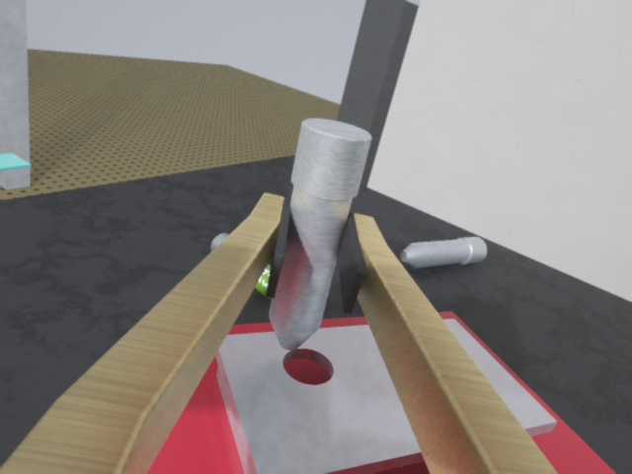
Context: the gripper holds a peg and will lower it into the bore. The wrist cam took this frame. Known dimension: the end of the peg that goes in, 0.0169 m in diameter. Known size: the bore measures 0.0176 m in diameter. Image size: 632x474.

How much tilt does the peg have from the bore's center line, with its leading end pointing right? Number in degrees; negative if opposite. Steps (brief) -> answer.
Leading end at (289, 343)
50 mm back along its center line: (320, 205)
If it were straight, that would be at (323, 206)
The difference has a component of 4.0 px left
At about 3.47 px/mm, that's 4.0 / 3.47 = 1.2 mm
Its back end leans asin(1.2 / 50) = 1° that way, so its leading end points right
Answer: 1

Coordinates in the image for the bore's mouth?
(308, 365)

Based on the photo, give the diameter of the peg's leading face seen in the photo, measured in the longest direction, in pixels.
20

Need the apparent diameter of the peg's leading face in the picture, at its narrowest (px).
13

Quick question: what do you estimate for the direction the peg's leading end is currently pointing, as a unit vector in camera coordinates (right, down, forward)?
[-0.20, 0.89, 0.40]

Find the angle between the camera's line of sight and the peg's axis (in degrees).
52

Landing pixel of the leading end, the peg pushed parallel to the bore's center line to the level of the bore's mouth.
(285, 360)

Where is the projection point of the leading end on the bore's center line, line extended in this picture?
(313, 349)
